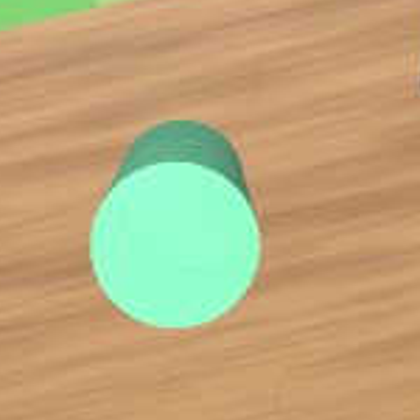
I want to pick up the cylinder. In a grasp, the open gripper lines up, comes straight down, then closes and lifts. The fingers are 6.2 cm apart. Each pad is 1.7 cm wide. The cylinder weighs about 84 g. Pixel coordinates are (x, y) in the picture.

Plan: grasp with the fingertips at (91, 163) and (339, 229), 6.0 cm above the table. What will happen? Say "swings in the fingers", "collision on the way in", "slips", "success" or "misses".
success
